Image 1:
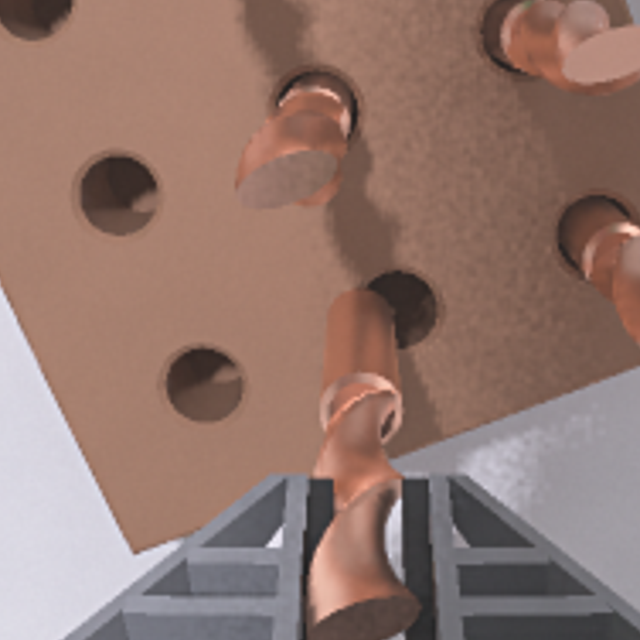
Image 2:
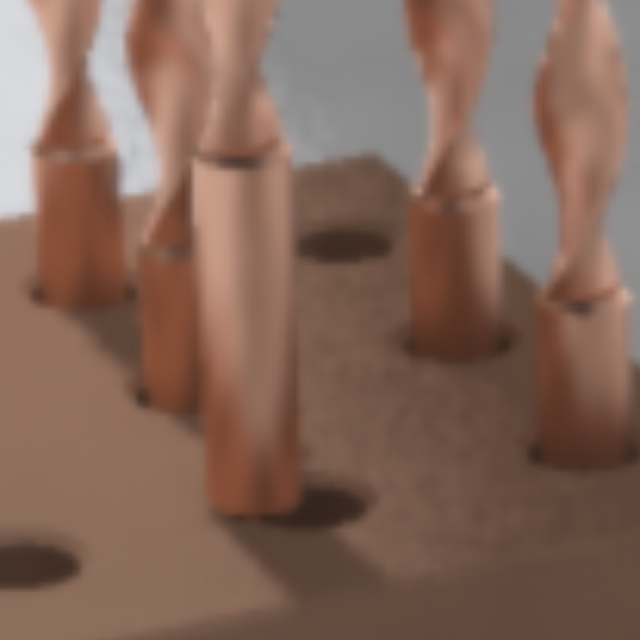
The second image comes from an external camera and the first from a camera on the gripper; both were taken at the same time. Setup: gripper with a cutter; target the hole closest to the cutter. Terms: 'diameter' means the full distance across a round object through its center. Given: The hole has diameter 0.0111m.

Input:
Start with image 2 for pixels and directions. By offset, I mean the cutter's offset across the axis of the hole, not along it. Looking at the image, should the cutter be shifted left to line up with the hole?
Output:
No
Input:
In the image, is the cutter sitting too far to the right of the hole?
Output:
No
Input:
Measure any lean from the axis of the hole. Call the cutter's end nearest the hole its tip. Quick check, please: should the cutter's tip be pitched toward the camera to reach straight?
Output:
Yes
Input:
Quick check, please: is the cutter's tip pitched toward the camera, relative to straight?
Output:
No
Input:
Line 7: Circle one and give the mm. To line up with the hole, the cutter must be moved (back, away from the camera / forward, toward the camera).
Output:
Back, away from the camera, 0.9 mm
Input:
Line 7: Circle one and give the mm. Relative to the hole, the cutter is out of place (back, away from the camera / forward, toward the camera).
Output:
Forward, toward the camera, 0.9 mm
